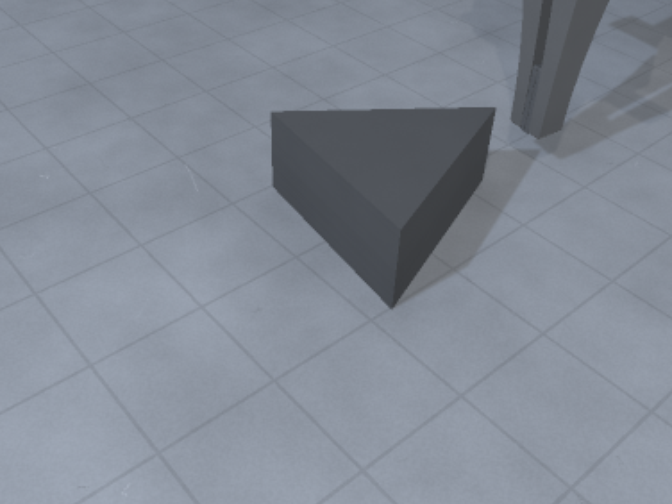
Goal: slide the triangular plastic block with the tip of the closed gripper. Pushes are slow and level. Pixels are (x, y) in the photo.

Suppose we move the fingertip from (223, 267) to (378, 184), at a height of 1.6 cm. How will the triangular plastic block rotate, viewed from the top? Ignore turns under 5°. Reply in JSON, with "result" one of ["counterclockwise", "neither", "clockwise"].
{"result": "neither"}
